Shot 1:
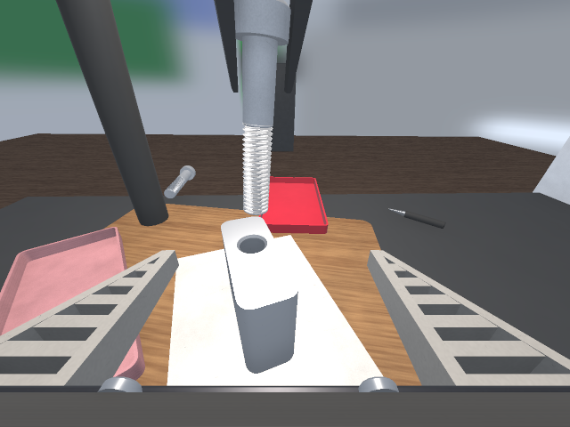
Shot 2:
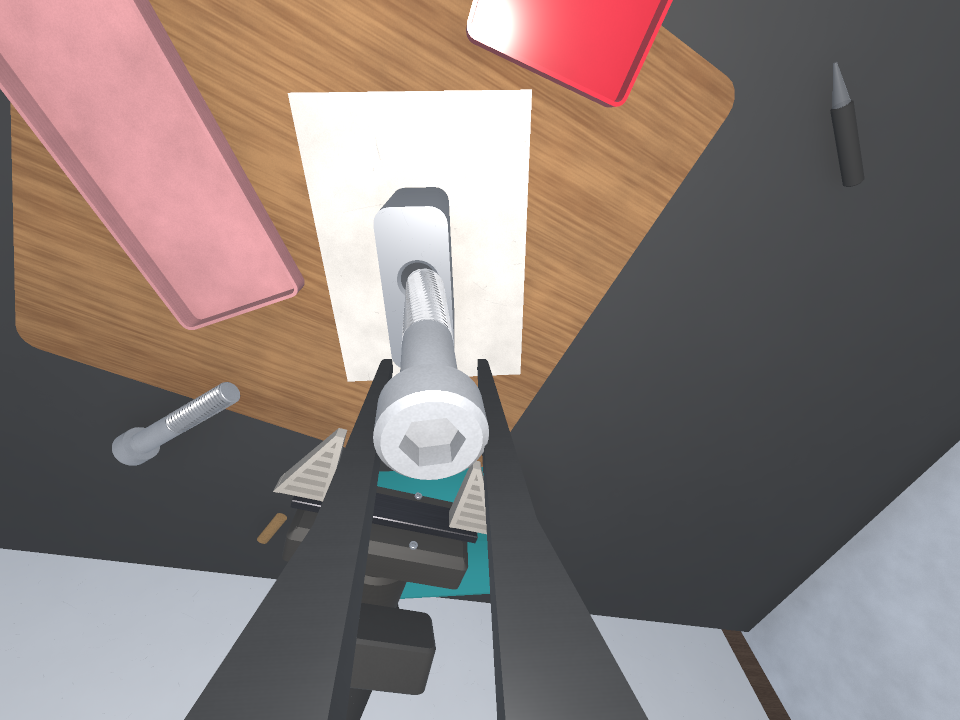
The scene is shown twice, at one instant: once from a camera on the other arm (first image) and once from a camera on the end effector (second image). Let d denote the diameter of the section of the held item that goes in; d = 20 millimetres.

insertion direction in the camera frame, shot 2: [-0.06, -0.50, 0.87]
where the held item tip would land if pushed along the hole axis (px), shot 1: x=257, y=237

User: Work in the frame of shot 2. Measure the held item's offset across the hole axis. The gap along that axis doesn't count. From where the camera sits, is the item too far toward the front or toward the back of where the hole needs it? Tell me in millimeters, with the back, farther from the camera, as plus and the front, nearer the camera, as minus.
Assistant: -7.8 mm

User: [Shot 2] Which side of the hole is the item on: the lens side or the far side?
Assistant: the lens side
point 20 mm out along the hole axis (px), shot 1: x=250, y=223
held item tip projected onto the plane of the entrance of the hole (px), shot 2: x=427, y=270
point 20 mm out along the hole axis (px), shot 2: x=415, y=293
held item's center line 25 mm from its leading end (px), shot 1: x=256, y=179
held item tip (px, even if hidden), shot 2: x=425, y=286
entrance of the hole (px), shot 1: x=252, y=243
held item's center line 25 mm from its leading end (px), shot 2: x=425, y=304
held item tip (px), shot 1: x=255, y=209
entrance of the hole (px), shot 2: x=418, y=281
